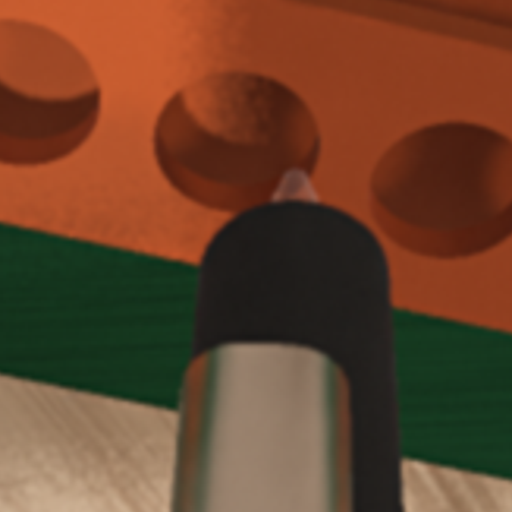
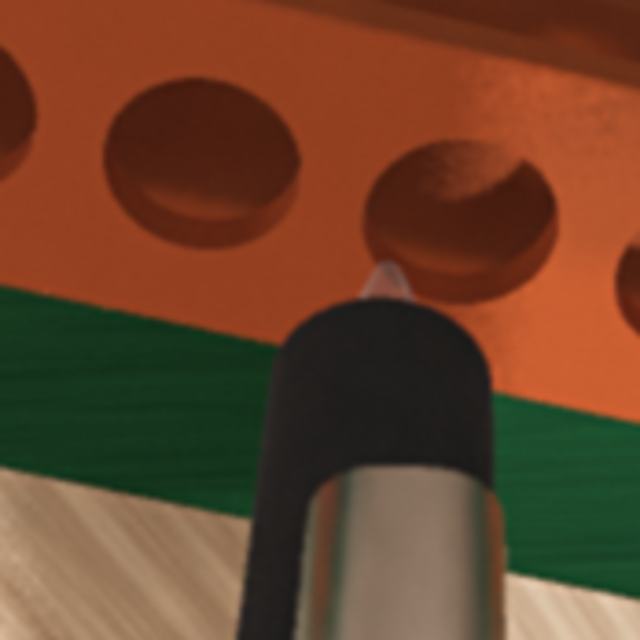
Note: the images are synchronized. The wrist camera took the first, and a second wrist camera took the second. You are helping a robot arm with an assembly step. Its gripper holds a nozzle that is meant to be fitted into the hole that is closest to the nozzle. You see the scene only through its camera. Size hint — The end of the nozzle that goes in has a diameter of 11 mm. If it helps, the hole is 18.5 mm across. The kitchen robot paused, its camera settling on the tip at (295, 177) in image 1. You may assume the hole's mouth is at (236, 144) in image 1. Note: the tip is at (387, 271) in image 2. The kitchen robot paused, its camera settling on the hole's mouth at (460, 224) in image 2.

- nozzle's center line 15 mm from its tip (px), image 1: (294, 264)
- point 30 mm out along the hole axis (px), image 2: (460, 427)
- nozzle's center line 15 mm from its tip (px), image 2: (382, 371)
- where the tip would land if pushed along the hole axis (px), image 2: (390, 228)
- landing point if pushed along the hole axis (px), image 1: (296, 141)
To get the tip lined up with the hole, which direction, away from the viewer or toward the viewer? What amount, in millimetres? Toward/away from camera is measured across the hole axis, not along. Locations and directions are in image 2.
1 mm toward
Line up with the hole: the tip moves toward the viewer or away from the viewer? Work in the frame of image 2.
toward
